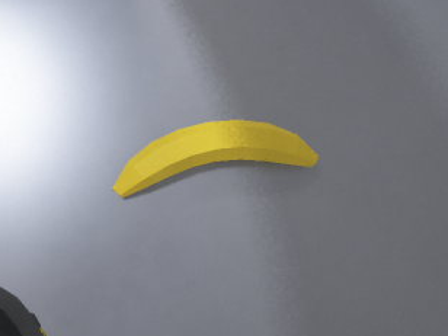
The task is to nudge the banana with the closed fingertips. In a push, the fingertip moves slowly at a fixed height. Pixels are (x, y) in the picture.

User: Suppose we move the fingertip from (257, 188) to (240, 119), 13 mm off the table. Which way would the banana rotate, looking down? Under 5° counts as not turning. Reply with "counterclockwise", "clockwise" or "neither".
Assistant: counterclockwise
